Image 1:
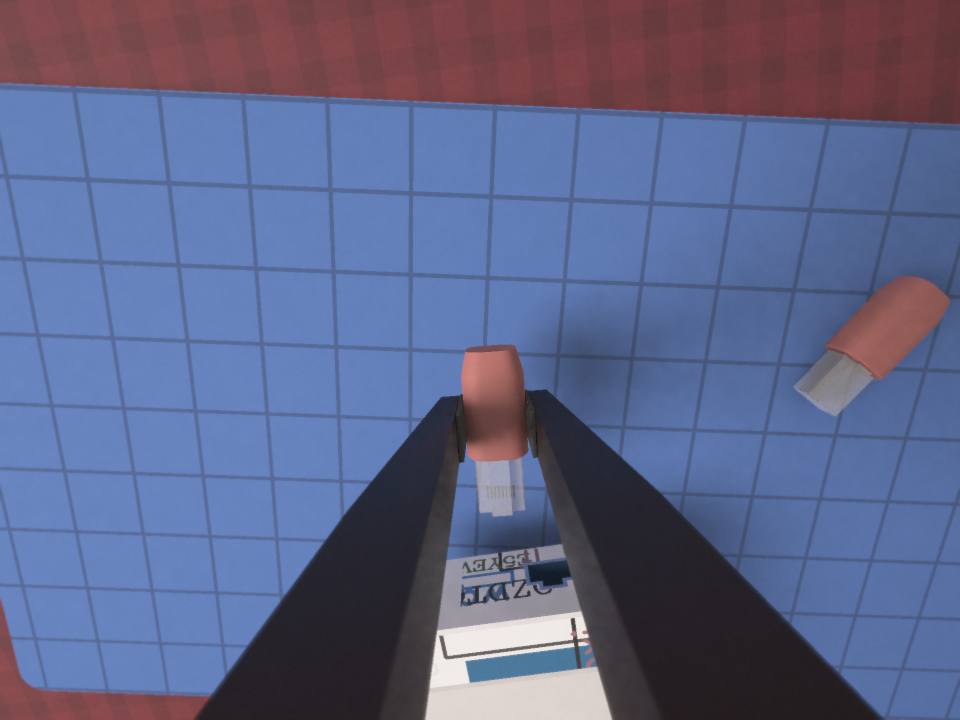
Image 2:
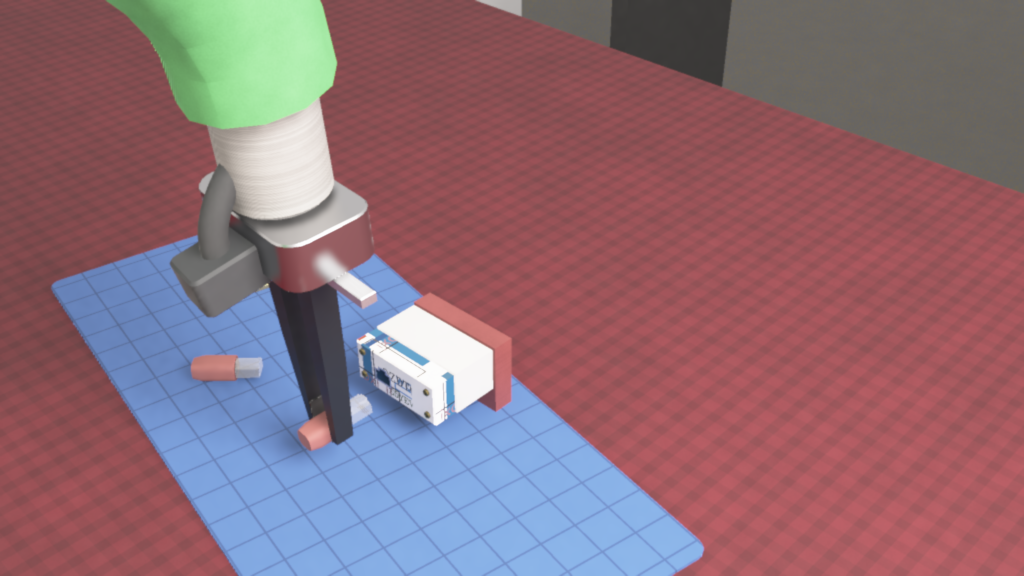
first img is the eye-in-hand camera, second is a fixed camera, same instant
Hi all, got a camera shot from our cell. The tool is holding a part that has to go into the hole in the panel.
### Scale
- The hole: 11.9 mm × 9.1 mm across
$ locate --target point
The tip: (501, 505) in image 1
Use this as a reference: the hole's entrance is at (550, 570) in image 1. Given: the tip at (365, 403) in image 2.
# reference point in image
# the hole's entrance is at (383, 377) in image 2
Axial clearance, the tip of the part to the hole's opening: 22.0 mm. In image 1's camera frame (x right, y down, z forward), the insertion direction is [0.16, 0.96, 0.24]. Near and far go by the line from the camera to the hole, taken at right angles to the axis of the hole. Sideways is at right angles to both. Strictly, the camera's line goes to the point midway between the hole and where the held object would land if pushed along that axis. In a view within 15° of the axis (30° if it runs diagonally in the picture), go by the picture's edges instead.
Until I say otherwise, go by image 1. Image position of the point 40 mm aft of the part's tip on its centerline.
(491, 355)

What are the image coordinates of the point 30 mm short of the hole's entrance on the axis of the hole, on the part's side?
(535, 472)

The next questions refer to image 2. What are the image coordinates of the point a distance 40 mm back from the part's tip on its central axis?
(306, 439)

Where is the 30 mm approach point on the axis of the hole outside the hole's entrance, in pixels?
(343, 402)

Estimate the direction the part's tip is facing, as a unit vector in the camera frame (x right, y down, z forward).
[0.74, -0.44, 0.50]

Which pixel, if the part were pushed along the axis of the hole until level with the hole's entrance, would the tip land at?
(394, 384)

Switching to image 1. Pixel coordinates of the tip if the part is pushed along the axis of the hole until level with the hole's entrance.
(513, 577)

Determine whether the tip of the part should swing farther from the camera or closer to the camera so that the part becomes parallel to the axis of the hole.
Farther

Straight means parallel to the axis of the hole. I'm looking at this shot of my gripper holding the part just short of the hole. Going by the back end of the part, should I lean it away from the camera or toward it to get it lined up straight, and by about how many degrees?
Toward the camera, 4°

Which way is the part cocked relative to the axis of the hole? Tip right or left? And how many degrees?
Left, 5°

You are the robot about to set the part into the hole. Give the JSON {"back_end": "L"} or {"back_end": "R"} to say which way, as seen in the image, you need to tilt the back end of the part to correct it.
{"back_end": "L"}
